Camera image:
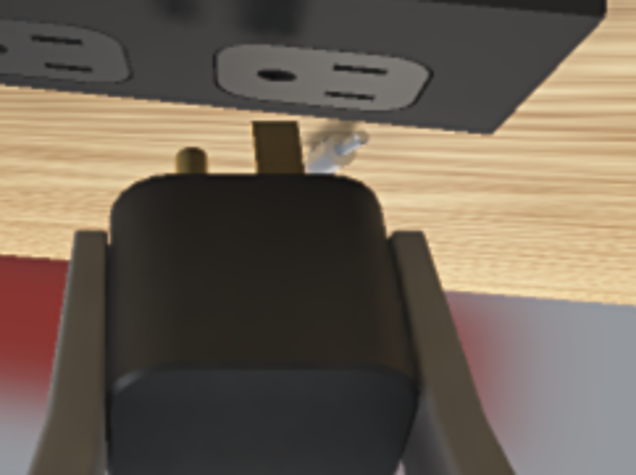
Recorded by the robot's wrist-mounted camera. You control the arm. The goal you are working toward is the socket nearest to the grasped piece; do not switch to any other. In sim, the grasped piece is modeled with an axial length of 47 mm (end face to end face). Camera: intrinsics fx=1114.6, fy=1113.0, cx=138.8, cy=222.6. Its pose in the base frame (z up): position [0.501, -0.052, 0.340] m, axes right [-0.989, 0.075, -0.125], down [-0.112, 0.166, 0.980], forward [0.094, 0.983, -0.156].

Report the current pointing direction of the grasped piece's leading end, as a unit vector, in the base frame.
[0.15, 0.55, -0.82]
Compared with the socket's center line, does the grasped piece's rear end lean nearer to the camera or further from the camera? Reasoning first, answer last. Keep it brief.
If it were straight, the grasped piece would be seen about 77° from end-on
It's seen about 44° from end-on
Its rear end leans 77 - 44 = 33° nearer to the camera, so its leading end points further from the camera
=> Nearer
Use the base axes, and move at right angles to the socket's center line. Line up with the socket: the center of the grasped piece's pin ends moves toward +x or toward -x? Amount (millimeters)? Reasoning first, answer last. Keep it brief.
Move to the right ≈ 10.6 mm, along [-1.00, -0.02, 0.00]
Move further from the camera ≈ 1.0 mm, along [-0.02, 1.00, 0.00]
x: 10.6 × -1.0 + 1.0 × -0.02 = -10.6 mm
=> -x, 10.6 mm
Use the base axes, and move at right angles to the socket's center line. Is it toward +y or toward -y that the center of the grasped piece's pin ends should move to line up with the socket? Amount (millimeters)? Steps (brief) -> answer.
Move to the right ≈ 10.6 mm, along [-1.00, -0.02, 0.00]
Move further from the camera ≈ 1.0 mm, along [-0.02, 1.00, 0.00]
y: 10.6 × -0.02 + 1.0 × 1.0 = 0.8 mm
=> +y, 0.8 mm
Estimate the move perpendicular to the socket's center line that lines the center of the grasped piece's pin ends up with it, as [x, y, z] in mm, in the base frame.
[-10.6, 0.8, 0.0]
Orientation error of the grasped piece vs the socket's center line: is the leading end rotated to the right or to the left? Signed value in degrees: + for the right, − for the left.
-9
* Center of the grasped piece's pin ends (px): [233, 156]
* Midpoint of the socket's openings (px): [318, 79]
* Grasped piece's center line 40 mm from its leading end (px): [253, 395]
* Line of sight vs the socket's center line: 73°
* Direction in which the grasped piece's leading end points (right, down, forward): [0.00, -0.73, 0.68]
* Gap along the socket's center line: 12.6 mm
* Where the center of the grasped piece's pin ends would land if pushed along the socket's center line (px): [243, 70]
